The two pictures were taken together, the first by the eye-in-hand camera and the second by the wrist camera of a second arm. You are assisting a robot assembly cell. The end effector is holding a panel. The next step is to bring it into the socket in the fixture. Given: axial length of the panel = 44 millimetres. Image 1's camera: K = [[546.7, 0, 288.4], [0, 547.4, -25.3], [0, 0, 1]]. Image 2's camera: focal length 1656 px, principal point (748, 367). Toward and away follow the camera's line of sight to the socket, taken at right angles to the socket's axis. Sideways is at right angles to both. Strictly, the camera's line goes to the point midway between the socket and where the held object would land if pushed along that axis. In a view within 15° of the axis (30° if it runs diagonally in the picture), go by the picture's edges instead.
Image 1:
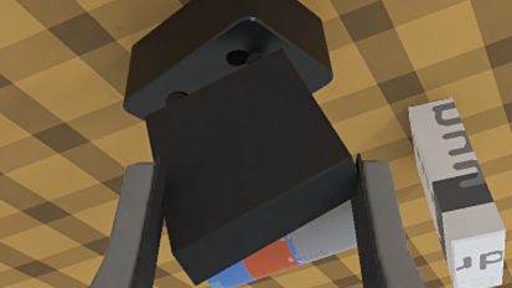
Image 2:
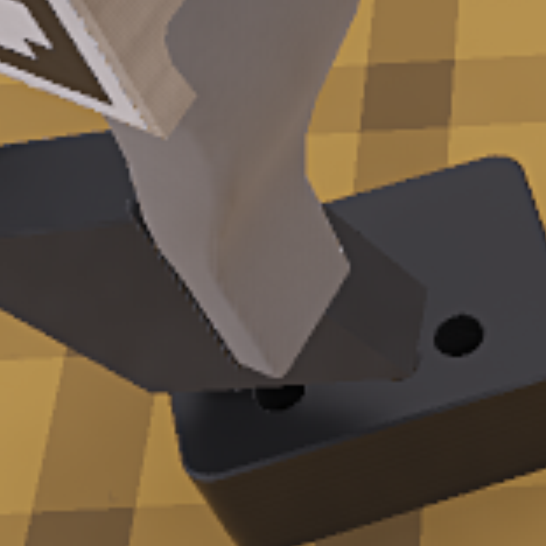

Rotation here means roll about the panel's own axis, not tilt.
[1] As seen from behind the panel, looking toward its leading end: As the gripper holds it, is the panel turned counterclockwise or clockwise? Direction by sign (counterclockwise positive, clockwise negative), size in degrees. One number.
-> +20

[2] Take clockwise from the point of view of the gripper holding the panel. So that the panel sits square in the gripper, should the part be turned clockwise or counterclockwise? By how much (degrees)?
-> clockwise, 20°

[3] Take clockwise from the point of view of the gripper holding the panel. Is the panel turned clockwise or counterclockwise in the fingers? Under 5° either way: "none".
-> counterclockwise

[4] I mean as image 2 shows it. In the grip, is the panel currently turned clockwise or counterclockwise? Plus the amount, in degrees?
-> counterclockwise, 20°
